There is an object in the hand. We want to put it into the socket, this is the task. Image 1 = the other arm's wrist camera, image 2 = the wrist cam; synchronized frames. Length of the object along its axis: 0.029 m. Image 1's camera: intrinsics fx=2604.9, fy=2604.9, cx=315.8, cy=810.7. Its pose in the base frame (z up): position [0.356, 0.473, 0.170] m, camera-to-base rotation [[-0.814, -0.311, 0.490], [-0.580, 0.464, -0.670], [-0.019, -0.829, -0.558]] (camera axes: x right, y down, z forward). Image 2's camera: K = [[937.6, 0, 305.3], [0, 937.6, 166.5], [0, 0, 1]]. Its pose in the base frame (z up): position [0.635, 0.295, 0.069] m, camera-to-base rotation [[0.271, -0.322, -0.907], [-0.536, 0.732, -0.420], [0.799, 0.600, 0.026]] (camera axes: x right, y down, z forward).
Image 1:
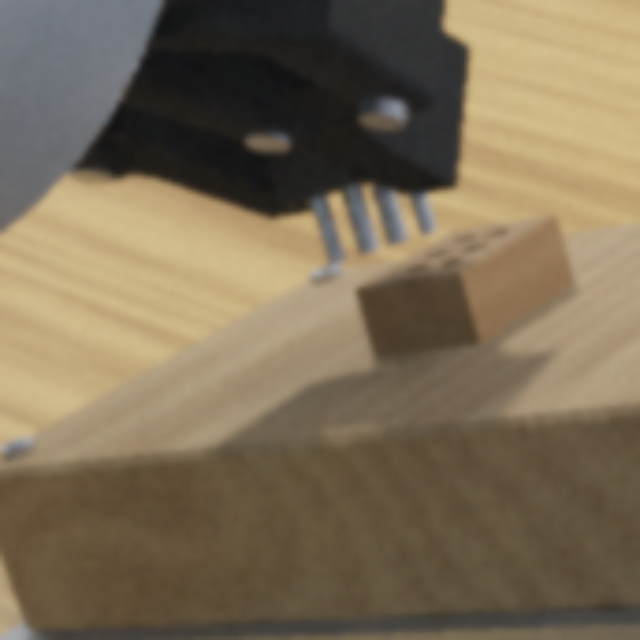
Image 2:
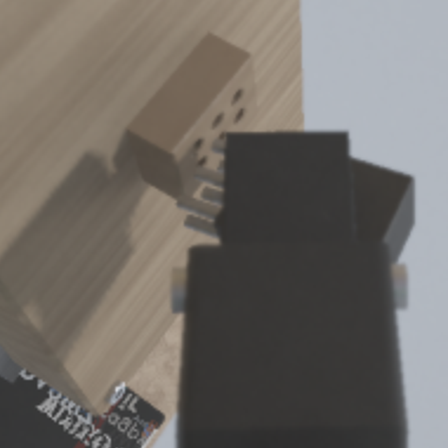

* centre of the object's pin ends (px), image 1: (383, 248)
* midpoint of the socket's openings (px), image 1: (455, 250)
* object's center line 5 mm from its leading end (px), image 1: (370, 203)
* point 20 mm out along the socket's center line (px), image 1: (406, 74)
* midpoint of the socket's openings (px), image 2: (219, 131)
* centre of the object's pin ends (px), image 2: (201, 182)
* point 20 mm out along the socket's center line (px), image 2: (333, 194)
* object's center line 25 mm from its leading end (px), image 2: (363, 237)
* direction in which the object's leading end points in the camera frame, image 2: [-0.90, -0.29, 0.32]
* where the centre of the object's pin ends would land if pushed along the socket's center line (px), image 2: (180, 170)
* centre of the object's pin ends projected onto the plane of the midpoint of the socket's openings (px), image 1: (393, 280)
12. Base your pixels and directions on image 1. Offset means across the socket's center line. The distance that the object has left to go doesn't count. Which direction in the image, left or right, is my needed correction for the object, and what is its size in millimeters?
Right, 8 mm
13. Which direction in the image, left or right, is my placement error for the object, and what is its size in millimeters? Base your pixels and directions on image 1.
Left, 8 mm
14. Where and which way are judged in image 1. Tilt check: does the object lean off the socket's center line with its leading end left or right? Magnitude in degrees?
0°
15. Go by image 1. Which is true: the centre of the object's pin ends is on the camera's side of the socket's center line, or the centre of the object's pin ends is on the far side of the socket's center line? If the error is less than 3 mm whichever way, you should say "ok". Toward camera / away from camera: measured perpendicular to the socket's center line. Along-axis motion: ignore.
camera's side
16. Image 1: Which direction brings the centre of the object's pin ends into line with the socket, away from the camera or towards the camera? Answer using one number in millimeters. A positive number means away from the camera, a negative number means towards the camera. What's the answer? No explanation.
6
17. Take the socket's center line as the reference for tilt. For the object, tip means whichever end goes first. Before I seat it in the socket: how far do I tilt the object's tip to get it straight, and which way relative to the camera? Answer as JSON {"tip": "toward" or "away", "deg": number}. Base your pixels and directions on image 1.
{"tip": "away", "deg": 11}
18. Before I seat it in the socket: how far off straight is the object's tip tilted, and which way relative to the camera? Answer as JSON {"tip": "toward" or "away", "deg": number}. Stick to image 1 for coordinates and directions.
{"tip": "toward", "deg": 11}
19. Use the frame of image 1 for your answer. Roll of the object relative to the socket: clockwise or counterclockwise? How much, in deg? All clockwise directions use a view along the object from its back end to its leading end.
clockwise, 2°
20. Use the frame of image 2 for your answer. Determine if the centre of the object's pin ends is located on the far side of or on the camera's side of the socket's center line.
camera's side
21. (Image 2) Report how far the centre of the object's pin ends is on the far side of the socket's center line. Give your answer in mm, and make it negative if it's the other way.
-6
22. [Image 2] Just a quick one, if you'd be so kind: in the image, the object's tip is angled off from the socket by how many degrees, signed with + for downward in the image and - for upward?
+10°
